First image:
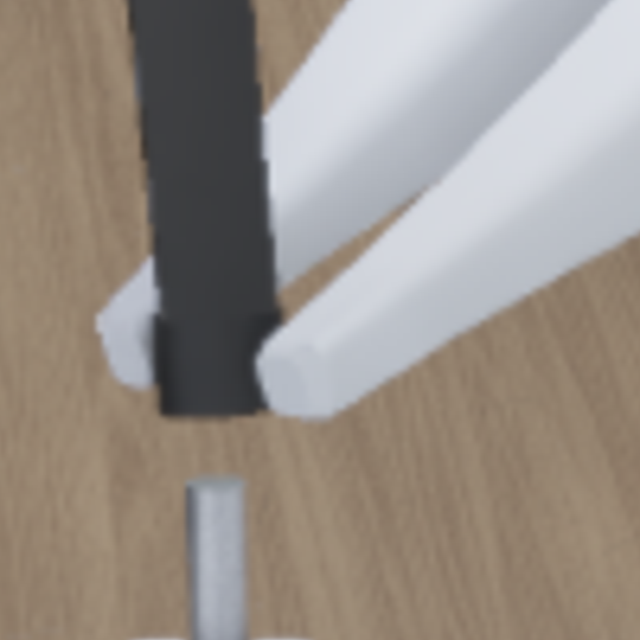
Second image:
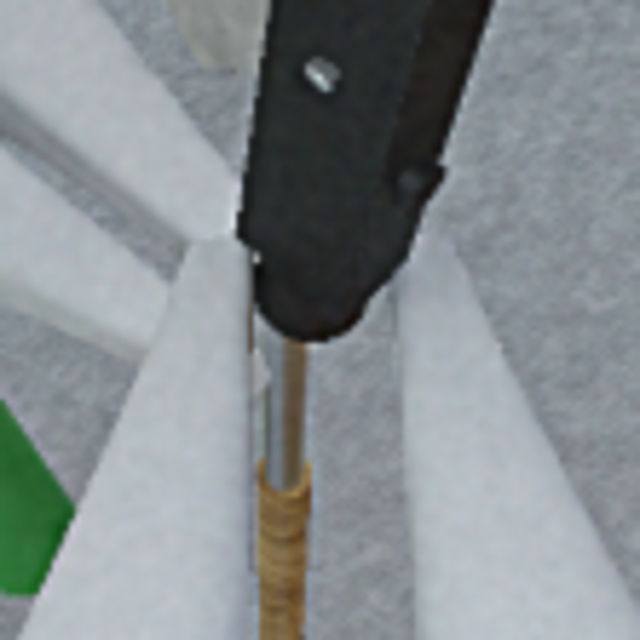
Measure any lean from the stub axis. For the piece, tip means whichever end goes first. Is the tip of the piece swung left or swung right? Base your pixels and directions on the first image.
It's swung right.
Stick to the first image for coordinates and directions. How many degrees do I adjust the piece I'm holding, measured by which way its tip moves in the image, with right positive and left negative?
-4°
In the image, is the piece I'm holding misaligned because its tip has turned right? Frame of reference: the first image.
Yes
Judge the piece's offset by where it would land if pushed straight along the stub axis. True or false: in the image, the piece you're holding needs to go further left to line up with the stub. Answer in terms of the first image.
True
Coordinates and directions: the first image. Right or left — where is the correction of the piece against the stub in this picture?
Left
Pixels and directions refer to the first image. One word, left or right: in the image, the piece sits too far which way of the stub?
right
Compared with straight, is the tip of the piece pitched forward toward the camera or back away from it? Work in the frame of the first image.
The tip is pitched forward toward the camera.
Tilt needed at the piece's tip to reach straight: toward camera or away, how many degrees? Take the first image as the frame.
Away, 4°
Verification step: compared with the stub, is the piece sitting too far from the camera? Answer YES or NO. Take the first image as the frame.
YES
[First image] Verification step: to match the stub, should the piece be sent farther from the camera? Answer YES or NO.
NO
